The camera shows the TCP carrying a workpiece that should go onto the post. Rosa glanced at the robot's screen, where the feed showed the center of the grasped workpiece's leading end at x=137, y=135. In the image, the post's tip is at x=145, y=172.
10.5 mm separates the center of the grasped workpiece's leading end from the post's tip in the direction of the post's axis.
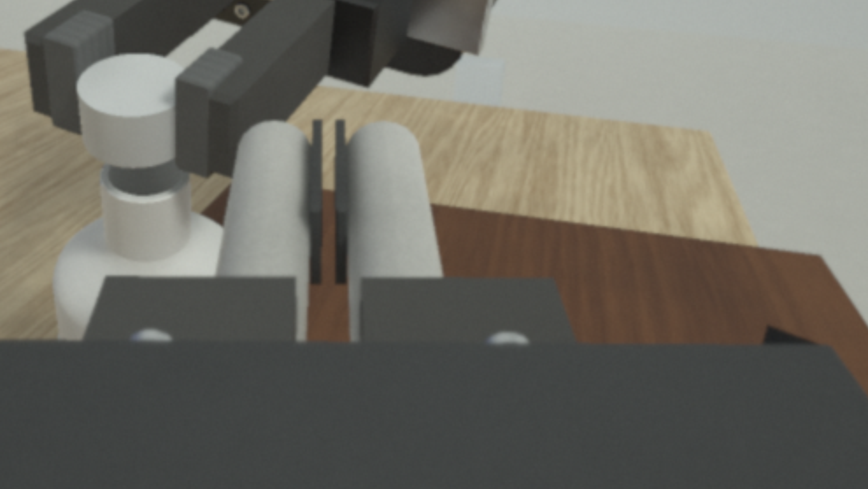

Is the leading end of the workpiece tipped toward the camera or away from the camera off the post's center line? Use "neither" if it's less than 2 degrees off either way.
neither
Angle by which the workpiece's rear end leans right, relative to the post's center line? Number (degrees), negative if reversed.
-0.5
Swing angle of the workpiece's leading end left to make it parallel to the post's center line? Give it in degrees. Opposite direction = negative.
+0.5
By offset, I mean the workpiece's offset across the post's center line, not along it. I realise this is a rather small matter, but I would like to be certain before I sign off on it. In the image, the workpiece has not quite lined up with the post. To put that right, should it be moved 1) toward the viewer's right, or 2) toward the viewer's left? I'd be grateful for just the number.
1
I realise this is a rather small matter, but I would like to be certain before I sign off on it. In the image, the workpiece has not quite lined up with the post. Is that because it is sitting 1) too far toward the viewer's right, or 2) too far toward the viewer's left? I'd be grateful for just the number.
2
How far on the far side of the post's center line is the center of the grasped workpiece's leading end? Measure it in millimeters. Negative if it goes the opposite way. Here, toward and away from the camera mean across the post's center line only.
+0.4
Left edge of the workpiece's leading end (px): x=82, y=138
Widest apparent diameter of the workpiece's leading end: 109 px
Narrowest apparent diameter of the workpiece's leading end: 64 px
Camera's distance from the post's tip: 21.3 cm
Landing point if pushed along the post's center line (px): x=139, y=171
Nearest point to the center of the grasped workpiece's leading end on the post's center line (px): x=143, y=135
